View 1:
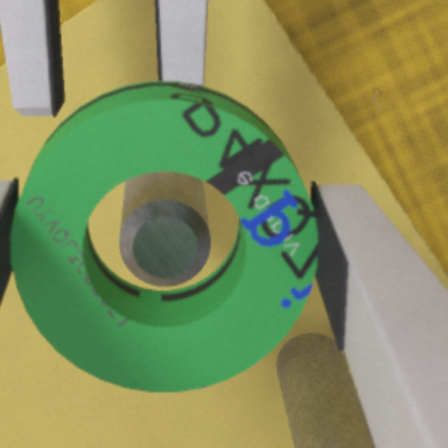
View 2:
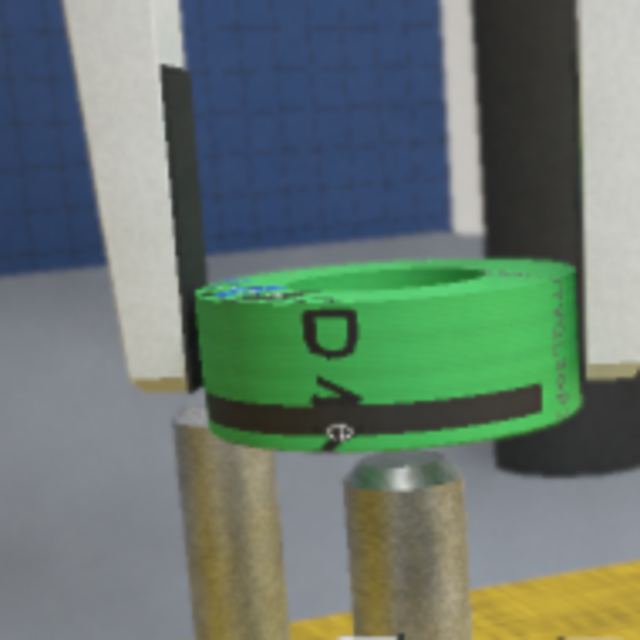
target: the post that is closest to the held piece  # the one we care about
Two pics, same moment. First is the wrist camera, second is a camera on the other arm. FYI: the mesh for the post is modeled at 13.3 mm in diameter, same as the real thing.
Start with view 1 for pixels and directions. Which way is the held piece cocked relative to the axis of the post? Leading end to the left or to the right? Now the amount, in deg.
0°
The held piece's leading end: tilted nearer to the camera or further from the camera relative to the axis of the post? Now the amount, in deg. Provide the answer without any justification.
0°
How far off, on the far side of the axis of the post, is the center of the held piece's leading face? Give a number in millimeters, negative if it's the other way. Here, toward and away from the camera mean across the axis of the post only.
-6.1
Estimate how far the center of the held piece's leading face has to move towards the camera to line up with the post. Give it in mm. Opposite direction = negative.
-6.1
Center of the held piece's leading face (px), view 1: (163, 219)
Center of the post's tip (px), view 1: (165, 247)
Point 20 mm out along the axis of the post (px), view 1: (165, 295)
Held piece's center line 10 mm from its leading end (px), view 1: (164, 241)
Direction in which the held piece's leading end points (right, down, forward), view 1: [-0.01, -0.22, 0.97]
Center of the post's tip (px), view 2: (401, 458)
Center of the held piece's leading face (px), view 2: (395, 413)
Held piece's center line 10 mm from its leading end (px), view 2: (388, 317)
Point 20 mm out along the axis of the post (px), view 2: (389, 273)
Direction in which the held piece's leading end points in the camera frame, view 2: [0.06, 0.96, 0.29]
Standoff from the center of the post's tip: 6.1 mm
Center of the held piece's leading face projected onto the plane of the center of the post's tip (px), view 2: (399, 470)
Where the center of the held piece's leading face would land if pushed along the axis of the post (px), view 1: (163, 207)
